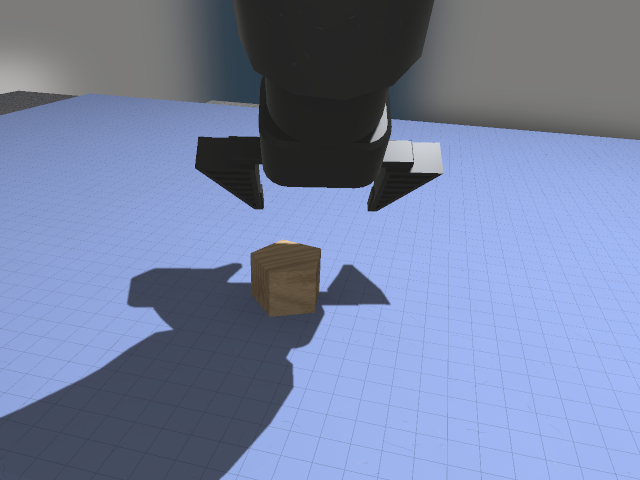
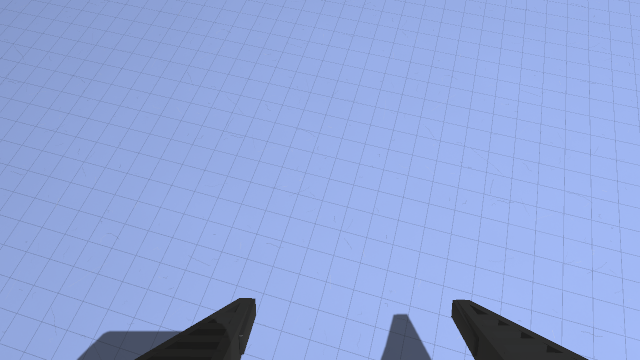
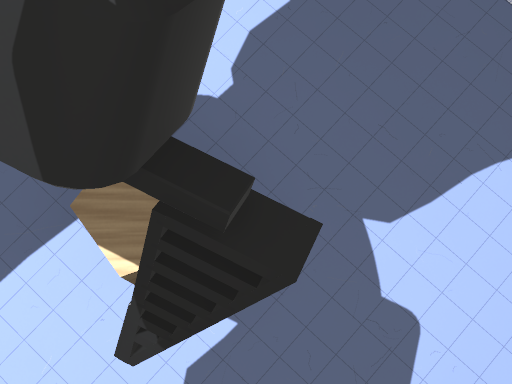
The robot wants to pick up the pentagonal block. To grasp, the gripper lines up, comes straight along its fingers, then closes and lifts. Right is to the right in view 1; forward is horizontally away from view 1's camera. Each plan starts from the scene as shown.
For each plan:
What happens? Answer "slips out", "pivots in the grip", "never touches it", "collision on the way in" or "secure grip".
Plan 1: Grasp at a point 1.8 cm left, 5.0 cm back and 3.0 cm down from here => secure grip
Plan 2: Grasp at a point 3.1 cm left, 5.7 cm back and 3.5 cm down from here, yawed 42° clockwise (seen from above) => slips out
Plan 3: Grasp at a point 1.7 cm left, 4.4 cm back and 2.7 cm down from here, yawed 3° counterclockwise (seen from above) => secure grip
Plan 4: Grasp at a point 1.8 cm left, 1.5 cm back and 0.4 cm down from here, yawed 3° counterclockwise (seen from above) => never touches it
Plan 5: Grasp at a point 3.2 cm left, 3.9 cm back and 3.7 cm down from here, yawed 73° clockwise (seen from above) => secure grip
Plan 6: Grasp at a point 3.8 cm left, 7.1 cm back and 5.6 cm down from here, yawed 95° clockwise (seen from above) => collision on the way in
